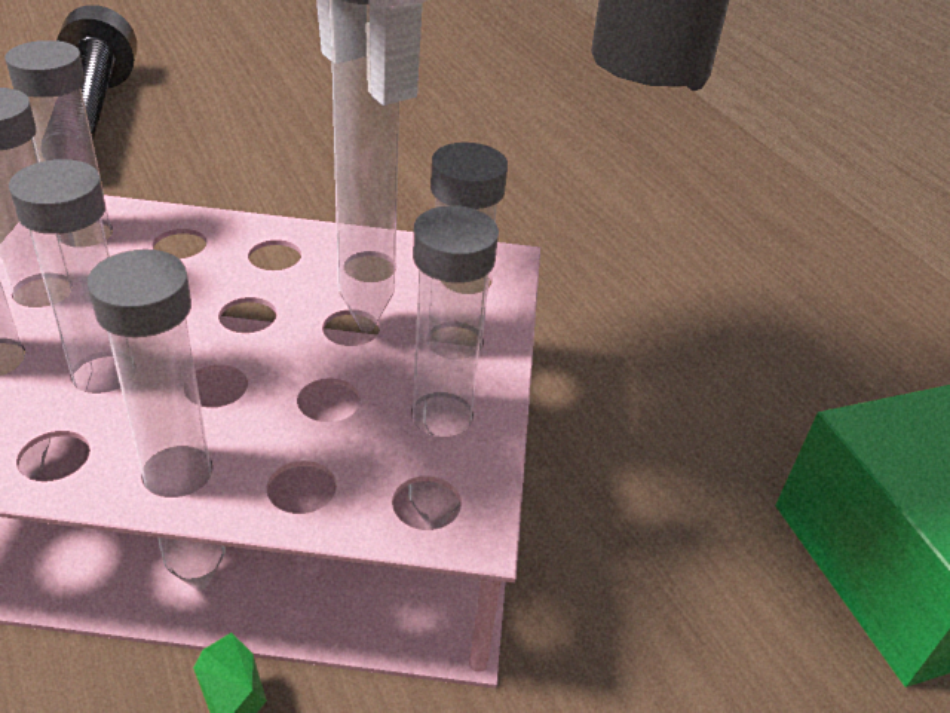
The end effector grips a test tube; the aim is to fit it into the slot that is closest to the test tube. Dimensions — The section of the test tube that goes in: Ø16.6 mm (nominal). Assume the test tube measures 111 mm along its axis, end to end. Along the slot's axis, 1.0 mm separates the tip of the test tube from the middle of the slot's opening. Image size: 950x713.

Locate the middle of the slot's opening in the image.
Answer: (351, 327)

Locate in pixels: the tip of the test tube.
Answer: (366, 327)

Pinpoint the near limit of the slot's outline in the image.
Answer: (351, 346)

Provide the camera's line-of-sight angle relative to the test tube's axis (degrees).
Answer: 50 deg

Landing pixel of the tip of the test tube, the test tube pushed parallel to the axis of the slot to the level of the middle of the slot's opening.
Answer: (366, 329)

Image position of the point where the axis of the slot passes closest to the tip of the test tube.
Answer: (351, 324)

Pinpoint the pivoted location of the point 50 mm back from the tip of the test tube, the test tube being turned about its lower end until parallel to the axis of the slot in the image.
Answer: (366, 184)

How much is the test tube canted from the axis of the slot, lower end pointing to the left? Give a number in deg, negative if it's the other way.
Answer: 0

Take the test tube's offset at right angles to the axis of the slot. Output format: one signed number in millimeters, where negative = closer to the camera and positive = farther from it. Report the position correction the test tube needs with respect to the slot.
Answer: 1.2

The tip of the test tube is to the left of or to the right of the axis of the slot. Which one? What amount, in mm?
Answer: Right, 4.7 mm

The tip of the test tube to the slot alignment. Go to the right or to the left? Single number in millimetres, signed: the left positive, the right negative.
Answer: 4.7
